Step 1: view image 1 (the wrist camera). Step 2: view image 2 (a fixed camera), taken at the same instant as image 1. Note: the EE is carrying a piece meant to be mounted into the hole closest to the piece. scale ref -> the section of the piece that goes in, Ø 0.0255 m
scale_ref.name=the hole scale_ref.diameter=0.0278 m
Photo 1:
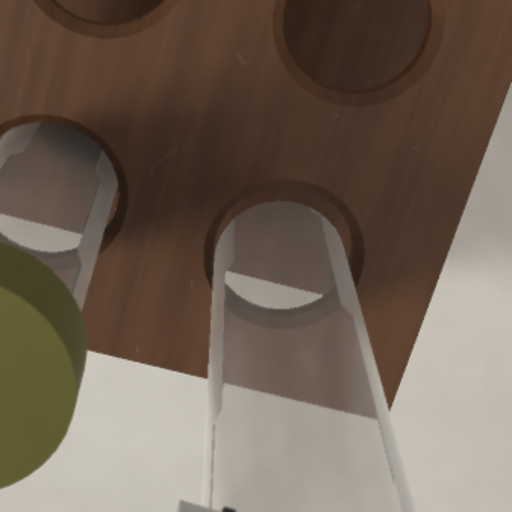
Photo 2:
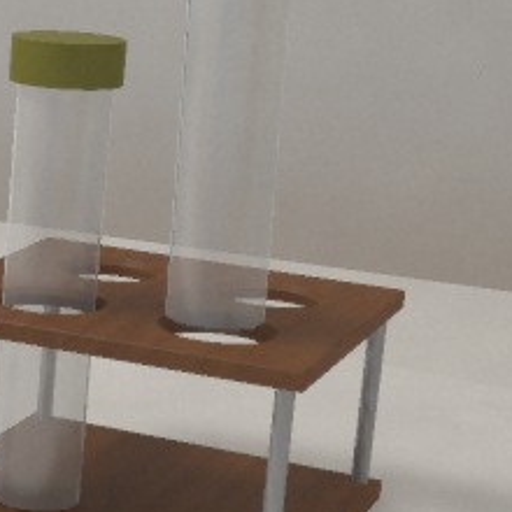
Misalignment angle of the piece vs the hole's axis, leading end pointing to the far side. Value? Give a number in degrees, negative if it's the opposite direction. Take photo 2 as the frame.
0
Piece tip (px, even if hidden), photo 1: (279, 261)
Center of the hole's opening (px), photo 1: (284, 256)
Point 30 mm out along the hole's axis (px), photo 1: (296, 325)
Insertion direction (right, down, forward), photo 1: [-0.03, -0.29, 0.96]
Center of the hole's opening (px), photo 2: (217, 327)
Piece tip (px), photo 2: (214, 320)
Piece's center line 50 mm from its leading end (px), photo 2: (228, 133)
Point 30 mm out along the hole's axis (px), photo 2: (228, 216)
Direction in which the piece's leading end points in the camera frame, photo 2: [-0.02, 0.97, 0.23]
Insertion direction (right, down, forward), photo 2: [-0.04, 0.97, 0.24]
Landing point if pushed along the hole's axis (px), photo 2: (213, 327)
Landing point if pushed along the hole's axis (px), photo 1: (278, 257)
